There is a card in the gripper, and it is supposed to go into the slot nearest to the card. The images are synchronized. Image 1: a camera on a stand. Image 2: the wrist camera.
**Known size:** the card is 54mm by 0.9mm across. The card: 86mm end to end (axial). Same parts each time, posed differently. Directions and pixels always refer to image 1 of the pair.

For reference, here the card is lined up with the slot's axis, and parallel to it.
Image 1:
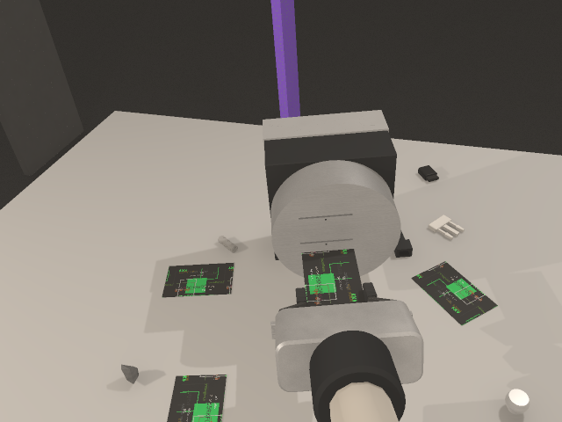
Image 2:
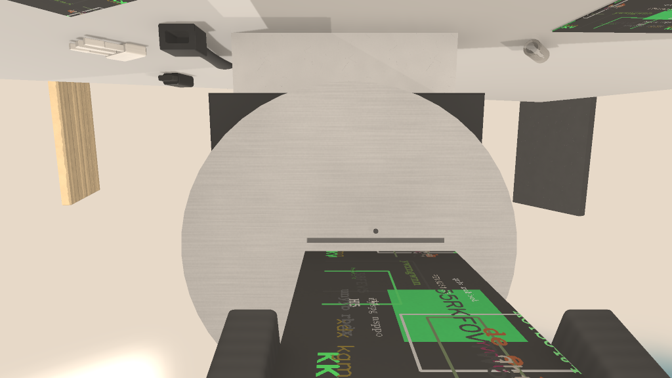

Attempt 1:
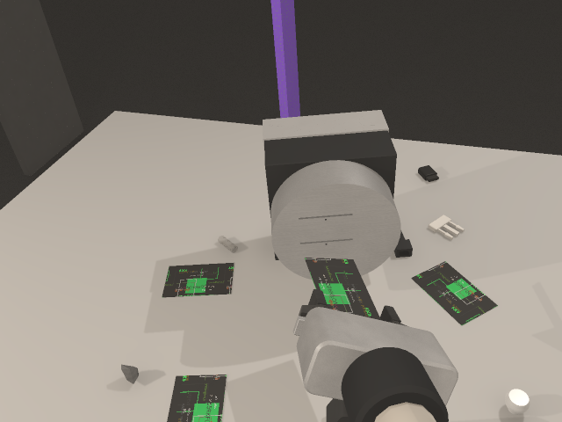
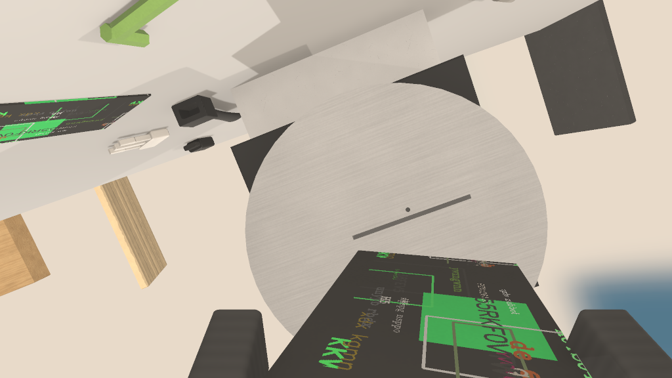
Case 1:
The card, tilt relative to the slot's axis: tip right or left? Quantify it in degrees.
left, 11°

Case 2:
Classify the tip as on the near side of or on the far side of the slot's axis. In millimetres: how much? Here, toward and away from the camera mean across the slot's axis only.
near side, 7.5 mm

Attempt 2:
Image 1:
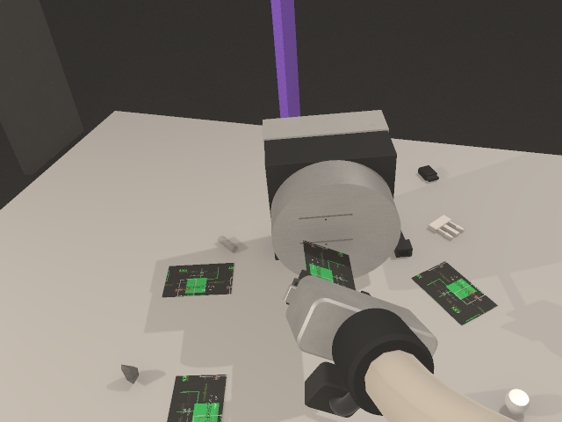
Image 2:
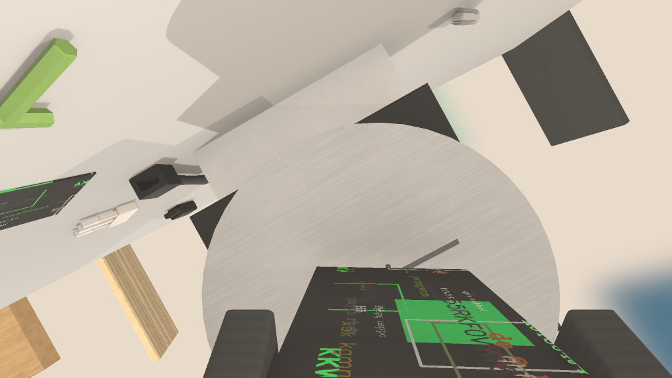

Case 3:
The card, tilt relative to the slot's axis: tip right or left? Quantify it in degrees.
0°

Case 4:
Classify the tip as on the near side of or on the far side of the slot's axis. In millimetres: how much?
far side, 3.9 mm

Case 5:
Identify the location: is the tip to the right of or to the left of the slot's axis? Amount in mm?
left, 1.2 mm

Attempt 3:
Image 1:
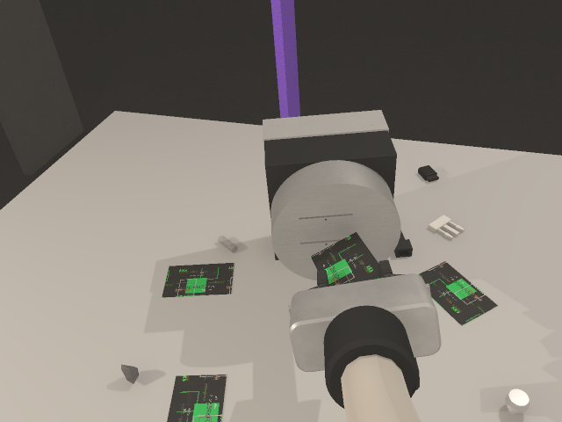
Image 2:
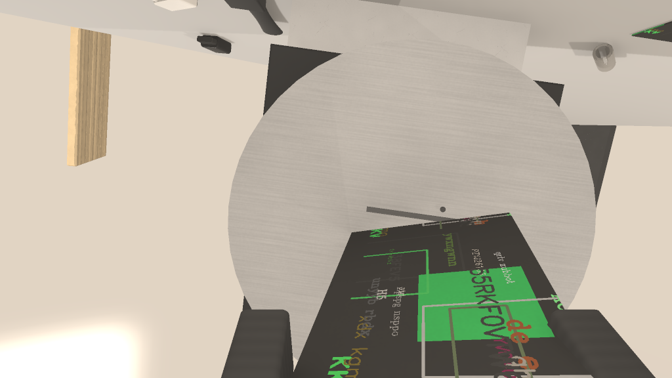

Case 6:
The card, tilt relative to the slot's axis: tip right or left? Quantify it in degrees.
left, 11°

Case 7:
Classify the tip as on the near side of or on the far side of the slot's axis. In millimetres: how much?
near side, 0.3 mm

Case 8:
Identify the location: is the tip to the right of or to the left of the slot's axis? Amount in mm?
right, 6.9 mm

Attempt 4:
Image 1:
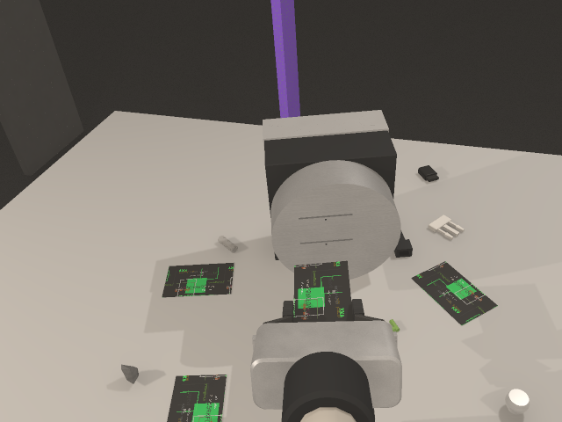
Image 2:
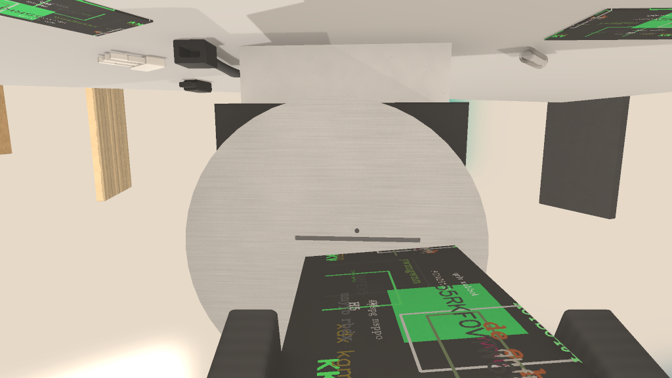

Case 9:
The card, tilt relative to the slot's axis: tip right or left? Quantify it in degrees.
right, 4°

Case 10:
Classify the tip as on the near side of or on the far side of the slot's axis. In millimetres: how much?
far side, 3.0 mm

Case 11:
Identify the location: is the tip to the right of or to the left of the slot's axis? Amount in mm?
left, 8.9 mm
